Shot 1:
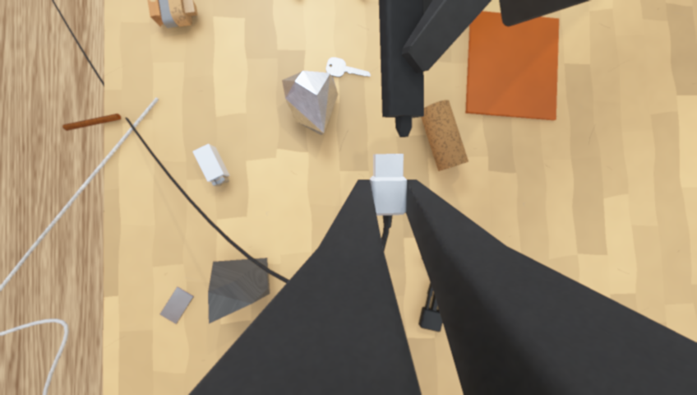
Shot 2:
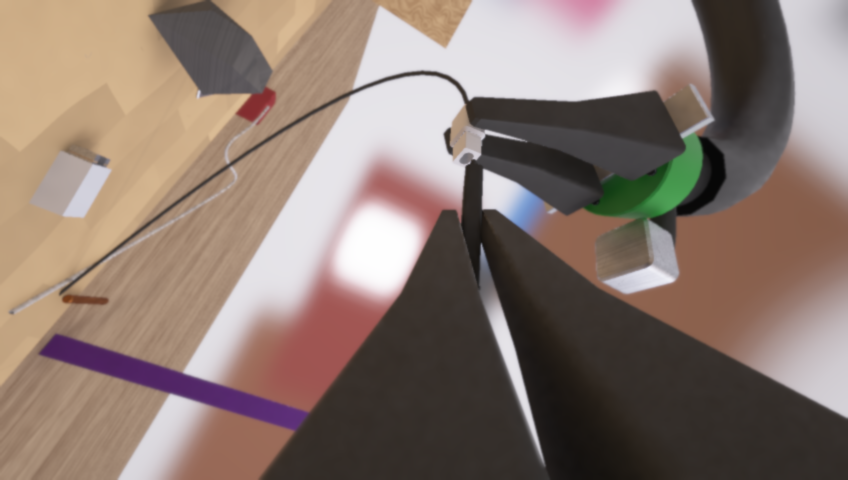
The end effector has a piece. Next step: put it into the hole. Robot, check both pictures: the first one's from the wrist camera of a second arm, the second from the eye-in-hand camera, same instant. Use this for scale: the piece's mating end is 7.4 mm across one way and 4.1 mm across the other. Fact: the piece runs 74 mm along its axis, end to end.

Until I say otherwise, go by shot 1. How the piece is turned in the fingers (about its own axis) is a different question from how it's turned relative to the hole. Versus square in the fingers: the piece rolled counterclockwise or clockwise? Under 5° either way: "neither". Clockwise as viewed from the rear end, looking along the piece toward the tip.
neither
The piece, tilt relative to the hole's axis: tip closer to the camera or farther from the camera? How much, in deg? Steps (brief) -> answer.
If it were straight, the piece would be seen about 93° from end-on
It's seen about 92° from end-on
Its rear end leans 93 - 92 = 1° closer to the camera, so its tip points farther from the camera
=> 1° farther
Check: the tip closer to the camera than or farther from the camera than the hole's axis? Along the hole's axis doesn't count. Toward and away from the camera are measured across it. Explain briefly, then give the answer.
Shot 1: tip at (403, 137), hole at (387, 154)
Shot 2: tip at (473, 162), hole at (466, 158)
Let g be the gap along the axis, d the offset away from shot 1's camera, and s the offset to the right in shot 1
s ≈ 6.2 mm
In shot 1 it looks 6.6 mm out along the axis: 1.0 g + 0.01 d = 6.6
In shot 2 it looks 2.8 mm across the axis (right is positive): -0.75 d + 0.66 s = 2.8
Solving: g = 6.6 mm, d = 1.7 mm
=> Farther
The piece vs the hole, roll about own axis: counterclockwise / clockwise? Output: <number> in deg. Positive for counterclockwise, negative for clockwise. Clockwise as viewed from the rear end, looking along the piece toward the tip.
27
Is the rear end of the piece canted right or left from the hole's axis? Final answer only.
Left
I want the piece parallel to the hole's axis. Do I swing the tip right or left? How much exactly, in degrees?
2° left
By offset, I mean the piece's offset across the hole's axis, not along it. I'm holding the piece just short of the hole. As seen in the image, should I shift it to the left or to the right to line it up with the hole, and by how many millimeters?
To the left, 6.2 mm
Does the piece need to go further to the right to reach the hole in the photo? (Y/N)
N
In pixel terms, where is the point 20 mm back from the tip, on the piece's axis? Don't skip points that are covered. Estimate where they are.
(402, 84)
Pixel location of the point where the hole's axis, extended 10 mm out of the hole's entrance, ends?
(388, 128)
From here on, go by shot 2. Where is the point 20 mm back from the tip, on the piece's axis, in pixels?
(471, 206)
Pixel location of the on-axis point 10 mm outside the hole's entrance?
(465, 178)
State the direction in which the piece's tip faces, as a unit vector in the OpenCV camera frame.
[0.10, -0.90, 0.43]
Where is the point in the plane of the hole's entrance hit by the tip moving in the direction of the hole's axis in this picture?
(473, 148)
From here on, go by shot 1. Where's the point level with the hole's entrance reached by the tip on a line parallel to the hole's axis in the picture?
(403, 153)
